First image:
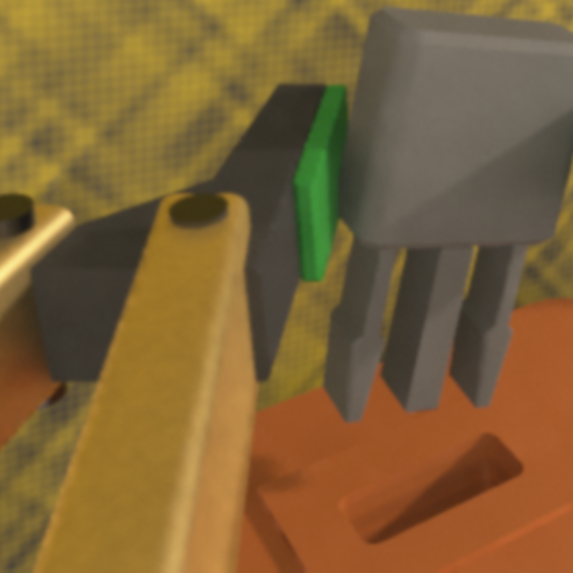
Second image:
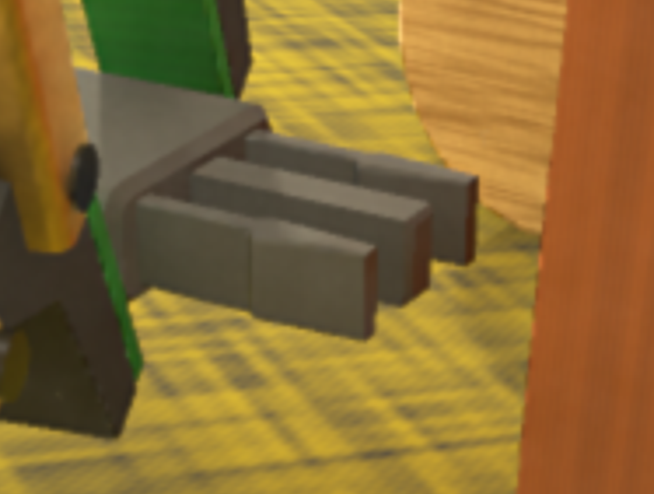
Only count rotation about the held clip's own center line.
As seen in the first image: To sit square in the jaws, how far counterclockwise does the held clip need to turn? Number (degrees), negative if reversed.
-29

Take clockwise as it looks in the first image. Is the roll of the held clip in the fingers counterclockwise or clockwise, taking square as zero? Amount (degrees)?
Counterclockwise, 29°

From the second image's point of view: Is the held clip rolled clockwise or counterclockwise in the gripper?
Clockwise

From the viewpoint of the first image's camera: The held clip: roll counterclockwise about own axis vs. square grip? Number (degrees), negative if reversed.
29

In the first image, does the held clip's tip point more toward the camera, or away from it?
Away
